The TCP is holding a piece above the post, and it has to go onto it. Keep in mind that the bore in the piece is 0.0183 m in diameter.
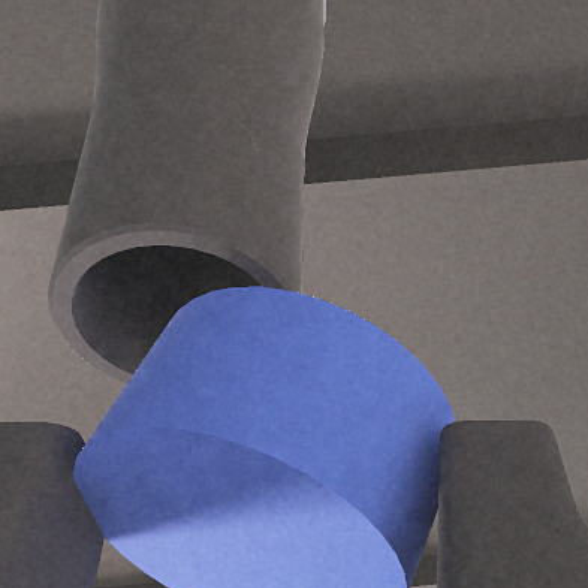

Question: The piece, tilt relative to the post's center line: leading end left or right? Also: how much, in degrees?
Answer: Right, 20°
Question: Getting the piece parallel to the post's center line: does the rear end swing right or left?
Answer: Right
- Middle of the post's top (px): x=178, y=321
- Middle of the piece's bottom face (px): x=310, y=405
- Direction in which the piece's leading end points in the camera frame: [0.26, -0.75, 0.61]
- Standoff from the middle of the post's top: 6.6 mm
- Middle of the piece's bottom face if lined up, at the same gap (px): x=169, y=395
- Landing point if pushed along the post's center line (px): x=310, y=333
